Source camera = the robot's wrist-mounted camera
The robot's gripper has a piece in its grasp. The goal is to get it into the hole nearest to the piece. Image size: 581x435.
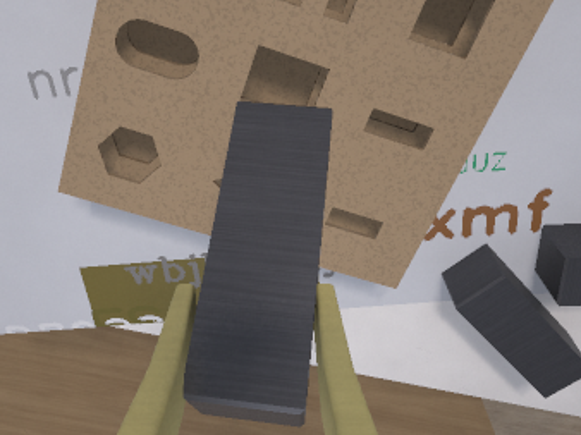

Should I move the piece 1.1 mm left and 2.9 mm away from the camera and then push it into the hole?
No. Swing the piece's back end 8° right and 34° toward the camera, pivoting on its tip. Twist it 19° clockwise, as seen from its back end. Then make that move, and guide it straight in.
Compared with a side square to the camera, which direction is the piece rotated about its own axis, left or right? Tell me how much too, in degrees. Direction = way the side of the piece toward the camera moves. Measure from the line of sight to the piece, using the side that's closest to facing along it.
Left, 6°
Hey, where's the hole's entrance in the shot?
[281, 91]
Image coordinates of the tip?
[286, 128]
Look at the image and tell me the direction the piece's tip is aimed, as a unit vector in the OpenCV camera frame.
[0.12, -0.86, 0.50]
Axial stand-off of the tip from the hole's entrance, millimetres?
47.4 mm
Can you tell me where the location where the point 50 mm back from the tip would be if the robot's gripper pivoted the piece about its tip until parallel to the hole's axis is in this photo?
[288, 202]
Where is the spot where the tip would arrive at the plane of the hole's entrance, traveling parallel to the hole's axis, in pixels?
[284, 84]
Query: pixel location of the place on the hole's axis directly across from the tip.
[283, 136]
